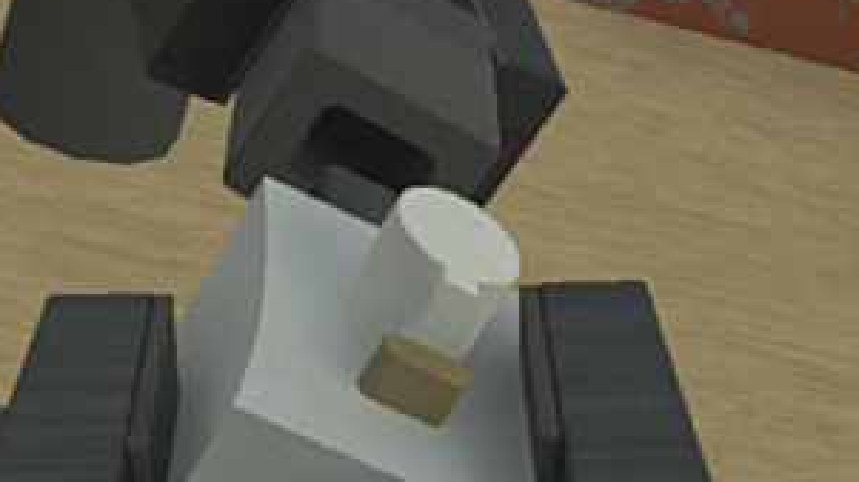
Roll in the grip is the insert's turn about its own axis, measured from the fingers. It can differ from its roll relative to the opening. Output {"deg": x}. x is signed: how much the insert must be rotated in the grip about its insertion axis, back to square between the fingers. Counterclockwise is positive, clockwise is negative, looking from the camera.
{"deg": 29}
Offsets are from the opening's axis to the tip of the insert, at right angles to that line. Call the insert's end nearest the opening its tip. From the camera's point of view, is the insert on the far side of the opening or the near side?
The near side
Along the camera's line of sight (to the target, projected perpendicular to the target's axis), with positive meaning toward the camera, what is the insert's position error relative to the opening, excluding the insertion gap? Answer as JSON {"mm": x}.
{"mm": 3}
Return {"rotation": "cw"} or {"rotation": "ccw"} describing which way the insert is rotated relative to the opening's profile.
{"rotation": "ccw"}
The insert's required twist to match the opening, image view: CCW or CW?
CW
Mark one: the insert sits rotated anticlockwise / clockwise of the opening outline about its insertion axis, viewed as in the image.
anticlockwise
